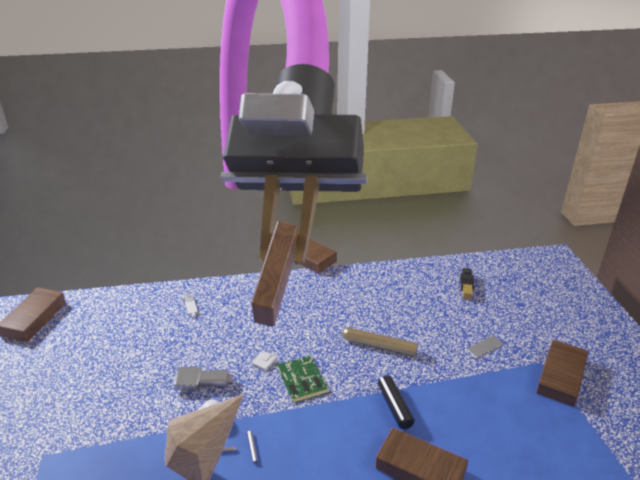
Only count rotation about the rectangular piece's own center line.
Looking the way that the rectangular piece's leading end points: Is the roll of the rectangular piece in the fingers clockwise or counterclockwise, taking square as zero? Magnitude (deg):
Counterclockwise, 9°

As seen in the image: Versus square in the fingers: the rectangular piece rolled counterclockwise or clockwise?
Clockwise

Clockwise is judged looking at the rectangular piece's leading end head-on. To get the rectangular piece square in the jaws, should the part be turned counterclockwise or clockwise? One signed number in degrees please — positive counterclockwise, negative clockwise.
9

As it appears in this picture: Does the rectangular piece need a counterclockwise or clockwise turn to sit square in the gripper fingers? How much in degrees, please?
Counterclockwise, 9°
